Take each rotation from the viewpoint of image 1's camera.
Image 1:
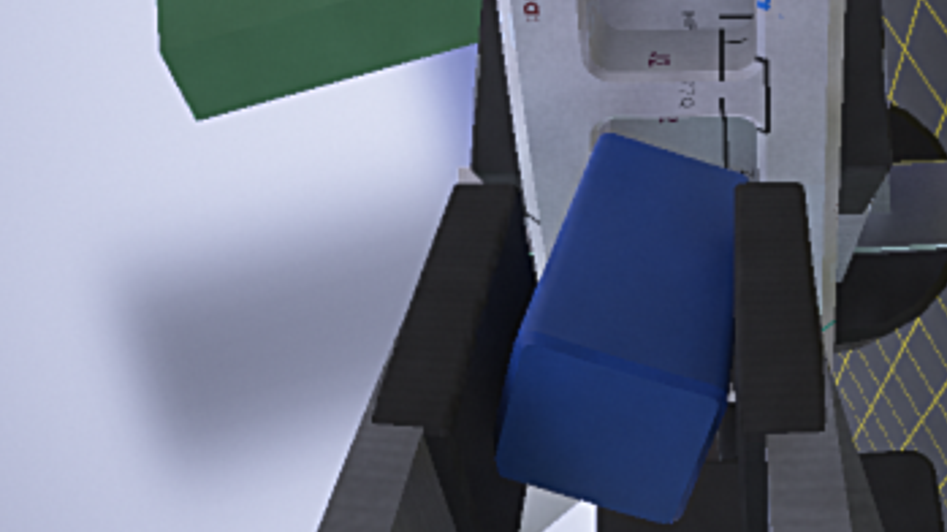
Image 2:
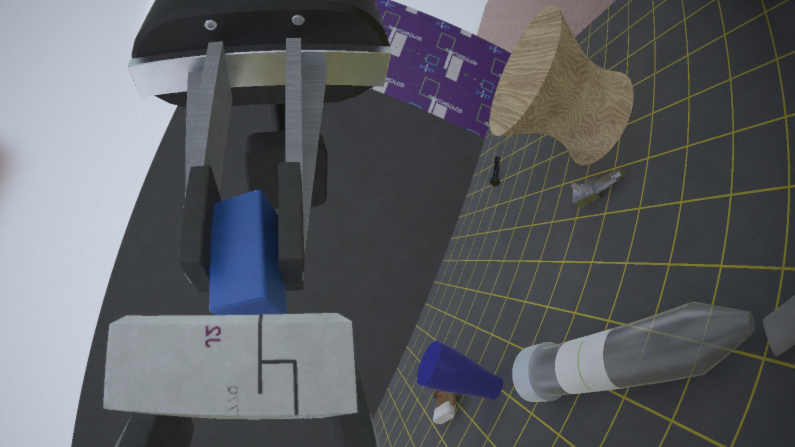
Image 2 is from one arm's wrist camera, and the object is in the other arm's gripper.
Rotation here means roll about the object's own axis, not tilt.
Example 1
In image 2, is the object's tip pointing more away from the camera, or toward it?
Toward
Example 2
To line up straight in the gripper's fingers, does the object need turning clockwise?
No
